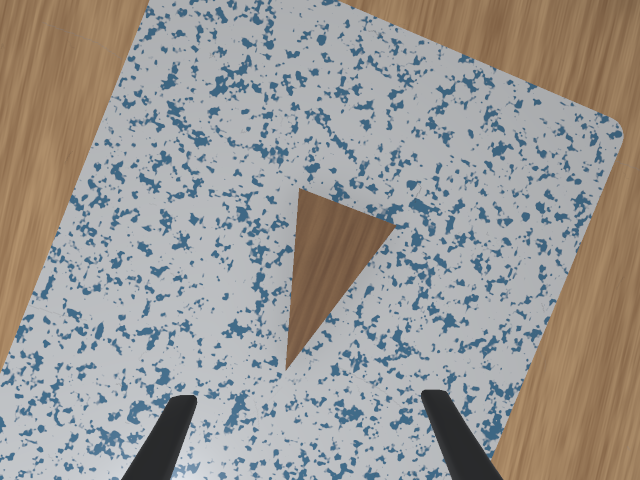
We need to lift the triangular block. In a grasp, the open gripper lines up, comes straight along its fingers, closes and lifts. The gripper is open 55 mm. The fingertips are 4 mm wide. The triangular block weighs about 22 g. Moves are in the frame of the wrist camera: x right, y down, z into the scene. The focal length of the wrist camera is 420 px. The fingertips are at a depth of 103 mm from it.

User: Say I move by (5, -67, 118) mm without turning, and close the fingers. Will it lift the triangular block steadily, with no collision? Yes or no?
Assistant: No

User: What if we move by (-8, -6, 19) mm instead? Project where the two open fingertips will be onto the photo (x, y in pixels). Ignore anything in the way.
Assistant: (187, 353) and (376, 349)

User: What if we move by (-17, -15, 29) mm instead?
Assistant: (168, 315) and (344, 312)
